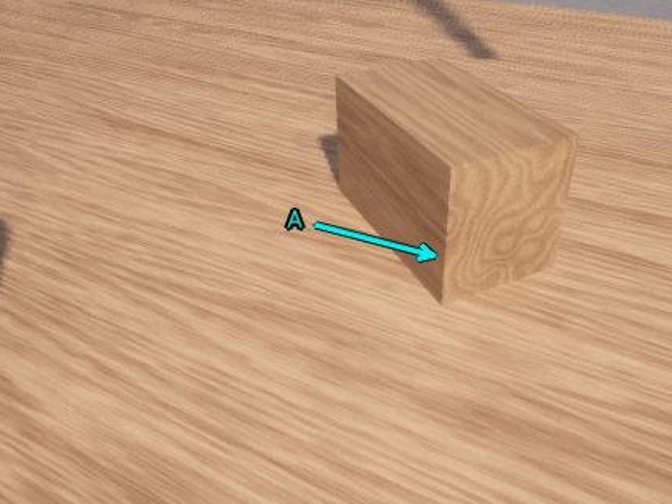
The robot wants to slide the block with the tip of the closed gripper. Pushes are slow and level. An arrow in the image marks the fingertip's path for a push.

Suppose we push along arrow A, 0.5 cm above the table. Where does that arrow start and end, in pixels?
From [316, 225] to [433, 255]

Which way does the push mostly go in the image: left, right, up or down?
right

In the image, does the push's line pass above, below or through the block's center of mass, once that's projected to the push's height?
Below it

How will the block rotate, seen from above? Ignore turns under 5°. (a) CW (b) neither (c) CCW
c
